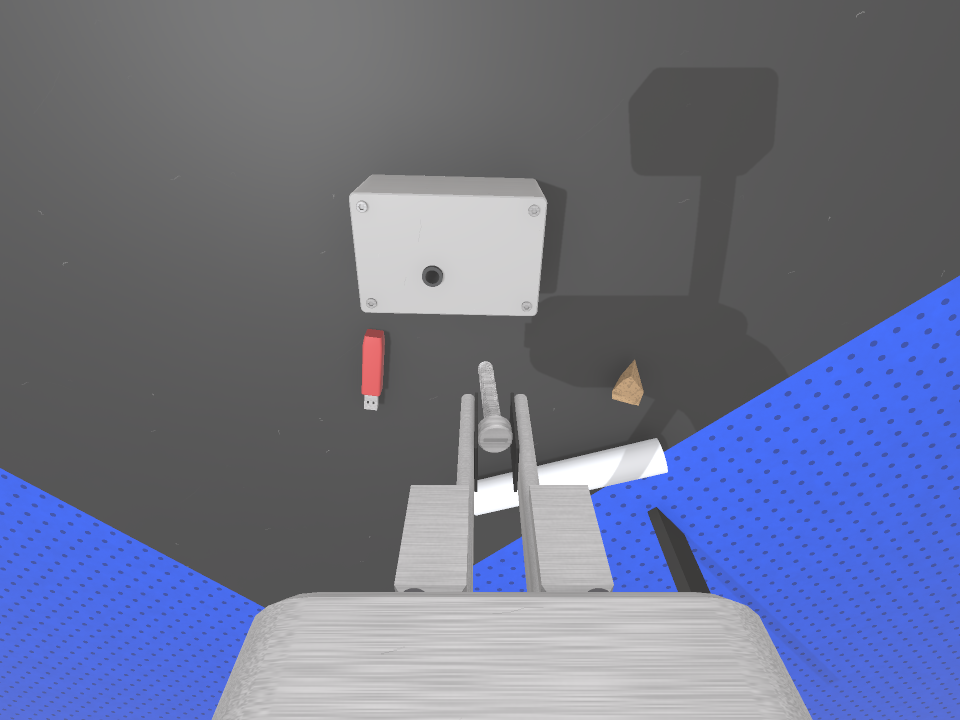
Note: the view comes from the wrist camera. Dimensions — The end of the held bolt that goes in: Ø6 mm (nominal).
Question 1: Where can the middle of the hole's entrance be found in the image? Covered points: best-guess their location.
(432, 277)

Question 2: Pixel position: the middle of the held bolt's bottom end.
(485, 367)

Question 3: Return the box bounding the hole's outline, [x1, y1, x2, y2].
[425, 270, 439, 283]

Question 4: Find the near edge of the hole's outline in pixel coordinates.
(432, 270)

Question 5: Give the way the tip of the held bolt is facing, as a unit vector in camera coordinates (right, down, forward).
[-0.06, -0.51, 0.86]

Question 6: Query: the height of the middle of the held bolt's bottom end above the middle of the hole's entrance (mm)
41.3 mm

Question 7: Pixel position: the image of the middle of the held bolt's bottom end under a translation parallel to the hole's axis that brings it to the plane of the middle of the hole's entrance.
(484, 322)

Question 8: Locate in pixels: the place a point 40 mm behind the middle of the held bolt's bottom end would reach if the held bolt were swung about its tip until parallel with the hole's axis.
(486, 430)

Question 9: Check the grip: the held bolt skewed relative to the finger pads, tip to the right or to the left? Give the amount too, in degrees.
Left, 4 degrees

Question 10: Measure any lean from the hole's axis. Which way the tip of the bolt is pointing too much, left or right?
It points too much to the left.

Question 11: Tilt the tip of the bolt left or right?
Right

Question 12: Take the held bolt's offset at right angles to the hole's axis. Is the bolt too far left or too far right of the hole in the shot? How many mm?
Right, 26.0 mm

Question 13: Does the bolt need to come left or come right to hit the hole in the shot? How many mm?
Left, 26.0 mm

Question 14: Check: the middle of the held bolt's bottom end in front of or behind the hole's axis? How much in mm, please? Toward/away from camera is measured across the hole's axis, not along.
Behind, 19.9 mm
